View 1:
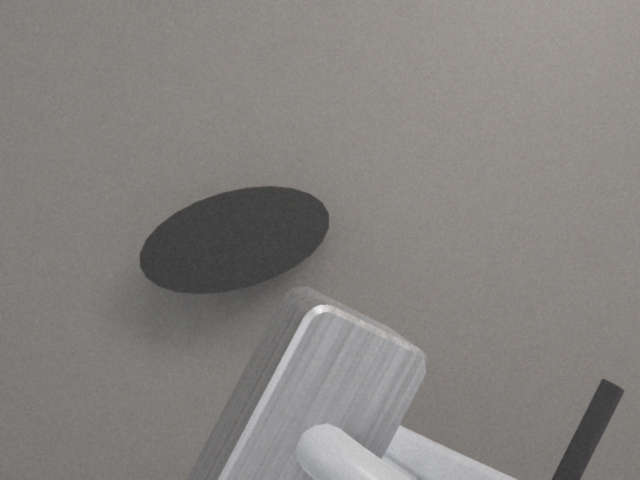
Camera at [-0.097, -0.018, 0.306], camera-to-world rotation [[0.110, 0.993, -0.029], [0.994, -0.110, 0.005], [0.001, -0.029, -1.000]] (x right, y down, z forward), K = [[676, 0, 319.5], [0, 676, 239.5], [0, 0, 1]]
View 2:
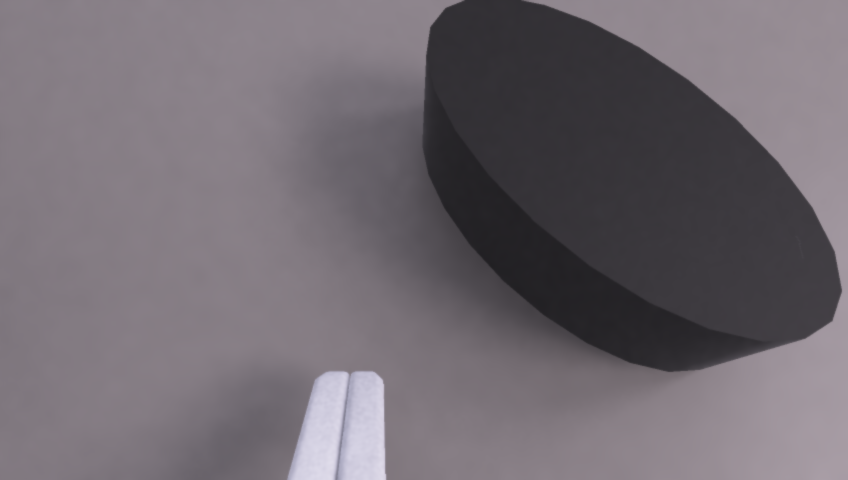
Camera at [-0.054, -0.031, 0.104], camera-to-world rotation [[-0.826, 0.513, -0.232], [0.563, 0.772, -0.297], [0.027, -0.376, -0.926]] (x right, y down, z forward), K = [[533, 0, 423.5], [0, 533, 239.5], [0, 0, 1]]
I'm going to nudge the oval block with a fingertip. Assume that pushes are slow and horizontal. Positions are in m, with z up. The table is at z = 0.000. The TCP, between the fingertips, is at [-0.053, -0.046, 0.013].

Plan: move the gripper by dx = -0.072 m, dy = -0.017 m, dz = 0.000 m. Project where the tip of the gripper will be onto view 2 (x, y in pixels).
[606, 113]

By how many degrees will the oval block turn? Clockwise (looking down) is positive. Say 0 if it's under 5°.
37
